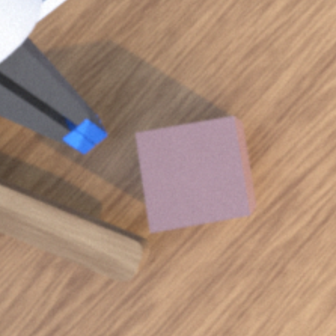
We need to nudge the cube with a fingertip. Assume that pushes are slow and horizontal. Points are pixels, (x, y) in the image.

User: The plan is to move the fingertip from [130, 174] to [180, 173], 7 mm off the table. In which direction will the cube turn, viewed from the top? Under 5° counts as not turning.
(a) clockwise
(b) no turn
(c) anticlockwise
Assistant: b
